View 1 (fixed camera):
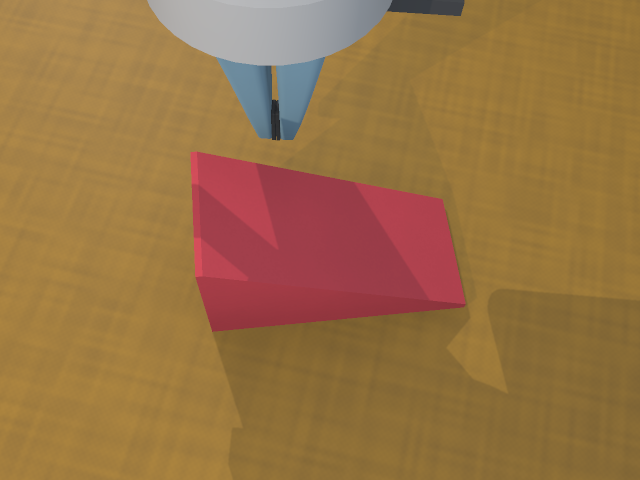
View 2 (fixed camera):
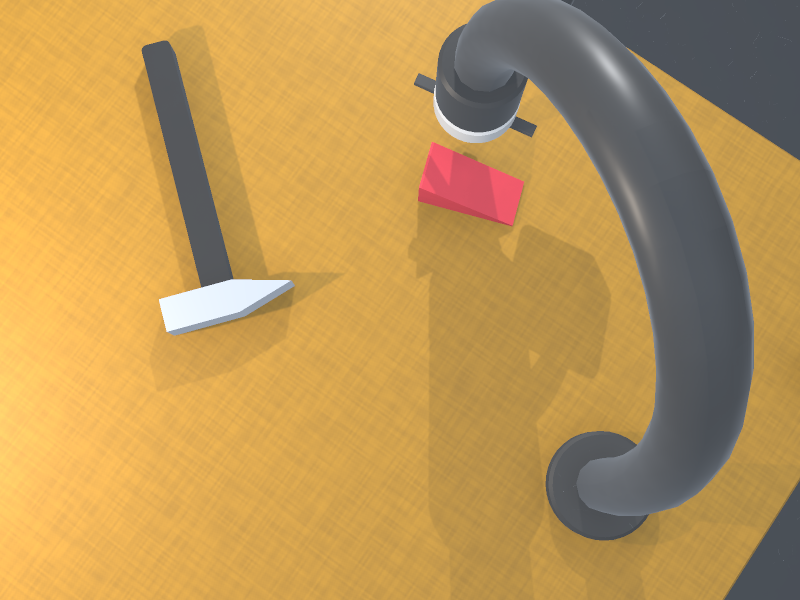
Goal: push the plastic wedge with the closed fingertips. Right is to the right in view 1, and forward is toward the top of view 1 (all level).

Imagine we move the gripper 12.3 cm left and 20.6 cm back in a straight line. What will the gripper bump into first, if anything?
The plastic wedge
